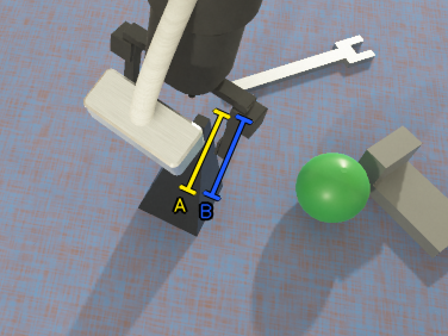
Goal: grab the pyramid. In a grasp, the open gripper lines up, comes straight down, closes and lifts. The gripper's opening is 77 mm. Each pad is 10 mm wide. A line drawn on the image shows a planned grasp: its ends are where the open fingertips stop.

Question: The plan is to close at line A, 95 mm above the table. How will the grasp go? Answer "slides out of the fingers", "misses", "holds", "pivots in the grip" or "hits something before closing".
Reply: holds
